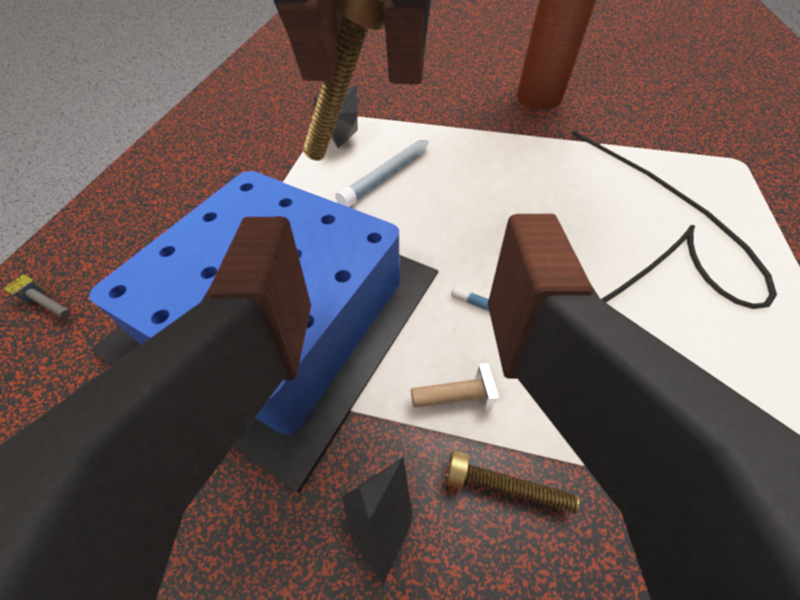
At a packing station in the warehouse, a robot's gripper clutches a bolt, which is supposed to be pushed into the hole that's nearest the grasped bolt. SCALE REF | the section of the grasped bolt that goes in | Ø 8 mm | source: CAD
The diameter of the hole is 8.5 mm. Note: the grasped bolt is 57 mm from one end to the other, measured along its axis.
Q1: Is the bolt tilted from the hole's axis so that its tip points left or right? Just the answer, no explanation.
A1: left
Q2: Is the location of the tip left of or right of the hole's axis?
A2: left
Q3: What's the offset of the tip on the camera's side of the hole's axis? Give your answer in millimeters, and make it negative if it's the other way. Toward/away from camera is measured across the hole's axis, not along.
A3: -1.8
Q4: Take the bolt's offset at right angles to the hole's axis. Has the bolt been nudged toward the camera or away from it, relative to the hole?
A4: Away from it
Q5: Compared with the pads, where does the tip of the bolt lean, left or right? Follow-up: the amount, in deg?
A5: left, 26 degrees
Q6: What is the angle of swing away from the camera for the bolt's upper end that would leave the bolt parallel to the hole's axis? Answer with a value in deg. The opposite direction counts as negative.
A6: 11
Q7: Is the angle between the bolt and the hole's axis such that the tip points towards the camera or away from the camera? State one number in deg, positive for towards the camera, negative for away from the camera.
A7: -11
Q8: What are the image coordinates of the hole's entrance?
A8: [342, 276]
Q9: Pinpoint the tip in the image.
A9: [313, 153]
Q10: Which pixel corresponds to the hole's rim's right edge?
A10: [350, 274]
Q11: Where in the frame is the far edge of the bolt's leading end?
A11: [312, 146]
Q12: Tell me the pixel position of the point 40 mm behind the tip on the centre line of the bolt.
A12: [348, 45]
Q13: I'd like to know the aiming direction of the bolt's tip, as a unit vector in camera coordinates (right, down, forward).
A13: [-0.41, 0.48, 0.78]
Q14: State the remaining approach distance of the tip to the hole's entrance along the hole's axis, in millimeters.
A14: 68.7 mm
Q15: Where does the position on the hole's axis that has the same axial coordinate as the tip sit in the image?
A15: [319, 155]
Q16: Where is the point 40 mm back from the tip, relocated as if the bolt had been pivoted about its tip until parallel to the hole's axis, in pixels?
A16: [286, 25]
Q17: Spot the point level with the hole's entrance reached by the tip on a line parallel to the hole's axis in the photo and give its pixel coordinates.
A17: [338, 274]
